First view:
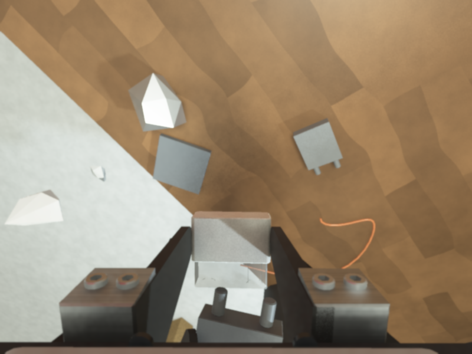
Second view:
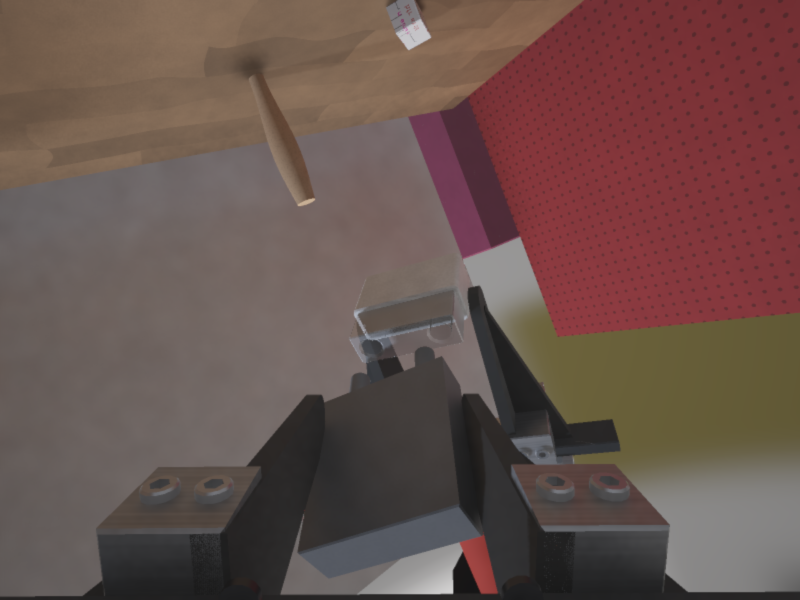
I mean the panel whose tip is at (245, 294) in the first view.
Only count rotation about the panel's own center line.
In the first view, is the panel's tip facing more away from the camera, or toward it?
toward
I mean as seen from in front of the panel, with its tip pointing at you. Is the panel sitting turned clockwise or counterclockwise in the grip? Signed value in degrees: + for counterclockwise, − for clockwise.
-27.2
